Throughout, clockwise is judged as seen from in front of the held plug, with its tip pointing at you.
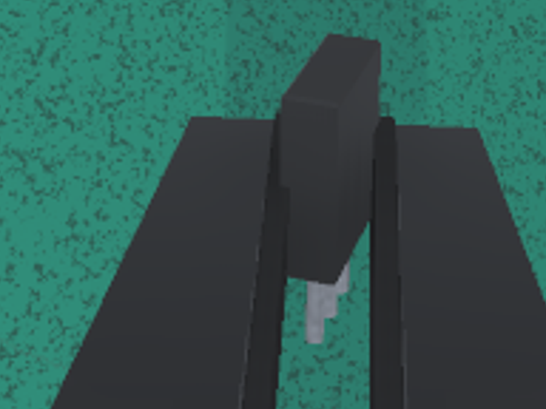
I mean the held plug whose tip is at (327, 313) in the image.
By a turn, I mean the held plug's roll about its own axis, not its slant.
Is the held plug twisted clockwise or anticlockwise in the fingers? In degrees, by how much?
16° anticlockwise
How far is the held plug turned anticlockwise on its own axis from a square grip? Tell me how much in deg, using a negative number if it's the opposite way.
16
